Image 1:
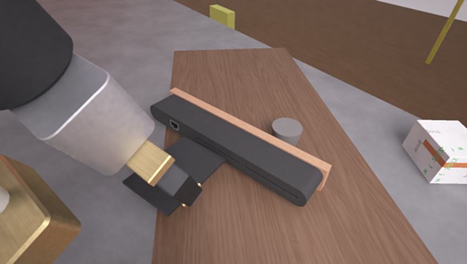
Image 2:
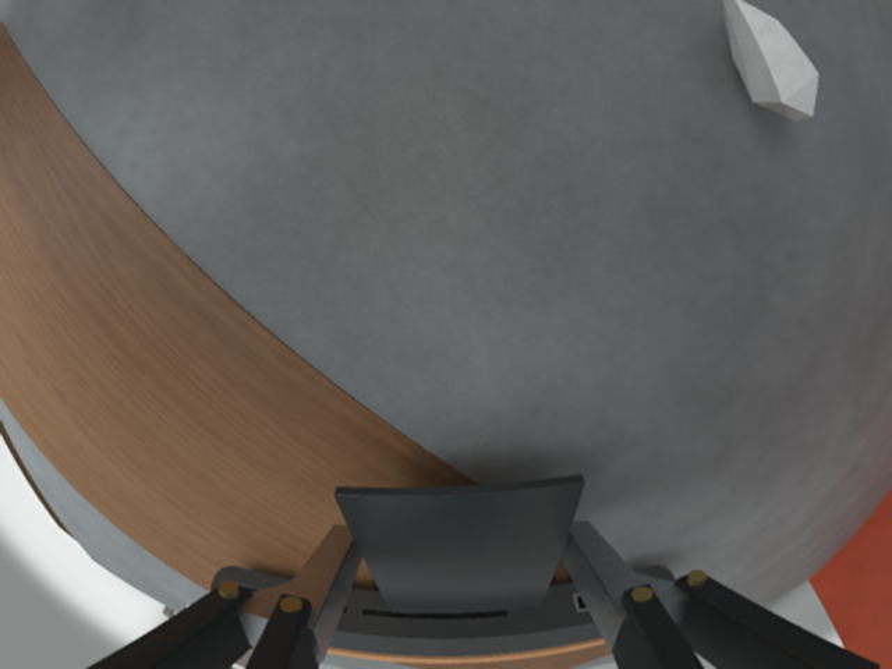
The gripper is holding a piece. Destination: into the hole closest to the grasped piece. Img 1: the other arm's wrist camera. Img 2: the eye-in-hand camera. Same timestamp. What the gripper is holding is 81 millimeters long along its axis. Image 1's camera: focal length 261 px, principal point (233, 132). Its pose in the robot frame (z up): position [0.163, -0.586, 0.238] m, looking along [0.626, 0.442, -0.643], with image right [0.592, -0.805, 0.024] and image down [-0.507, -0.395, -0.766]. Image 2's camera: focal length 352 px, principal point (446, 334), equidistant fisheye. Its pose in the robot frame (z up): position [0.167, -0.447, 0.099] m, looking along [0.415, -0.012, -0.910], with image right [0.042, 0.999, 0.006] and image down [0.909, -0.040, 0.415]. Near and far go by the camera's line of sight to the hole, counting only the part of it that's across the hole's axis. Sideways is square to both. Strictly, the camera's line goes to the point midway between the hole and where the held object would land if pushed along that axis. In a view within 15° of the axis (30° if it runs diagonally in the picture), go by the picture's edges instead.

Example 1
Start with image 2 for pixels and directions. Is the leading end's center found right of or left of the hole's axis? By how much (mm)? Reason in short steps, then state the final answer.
Leading end at (466, 609), hole at (435, 615)
Gap along the axis ≈ 6.1 mm
Pushed straight in, it lands at (465, 614)
Its miss has a component of 30.7 px right
Scale that way ≈ 2.46 px/mm
Offset = 30.7 / 2.46 = 12.5 mm
So: Right, 12.5 mm
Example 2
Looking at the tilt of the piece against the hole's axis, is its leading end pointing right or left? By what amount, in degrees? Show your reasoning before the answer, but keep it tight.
Leading end at (466, 609)
50 mm back along its center line: (463, 554)
If it were straight, that would be at (473, 552)
The difference has a component of 10.8 px left
At about 3.46 px/mm, that's 10.8 / 3.46 = 3.1 mm
Its rear end leans asin(3.1 / 50) = 4° that way, so its leading end points right
So: Right, 4°
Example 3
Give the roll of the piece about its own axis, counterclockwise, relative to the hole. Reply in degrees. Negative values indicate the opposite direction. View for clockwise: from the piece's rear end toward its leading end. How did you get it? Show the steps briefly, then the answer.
Across its leading end, its midline runs from (392, 609) to (540, 602)
Matched to the hole, that would run from (392, 609) to (540, 602)
So it's rolled about 0°
So: 0
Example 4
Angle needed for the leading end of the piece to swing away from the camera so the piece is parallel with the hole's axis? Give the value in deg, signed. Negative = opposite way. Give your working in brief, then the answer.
If it were straight, the piece would be seen about 21° from end-on
It's seen about 20° from end-on
Its rear end leans 21 - 20 = 1° toward the camera, so its leading end points away from the camera
So: -1
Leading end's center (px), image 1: (204, 147)
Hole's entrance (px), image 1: (216, 150)
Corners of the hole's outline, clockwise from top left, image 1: (196, 137), (238, 162), (238, 164), (196, 139)
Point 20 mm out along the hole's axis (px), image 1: (203, 160)
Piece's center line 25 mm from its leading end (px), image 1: (188, 161)
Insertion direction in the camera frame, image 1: [0.63, -0.49, 0.61]
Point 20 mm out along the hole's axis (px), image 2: (433, 598)
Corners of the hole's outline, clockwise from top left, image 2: (363, 607), (507, 609), (507, 615), (362, 614)
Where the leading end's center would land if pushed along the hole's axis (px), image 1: (207, 144)
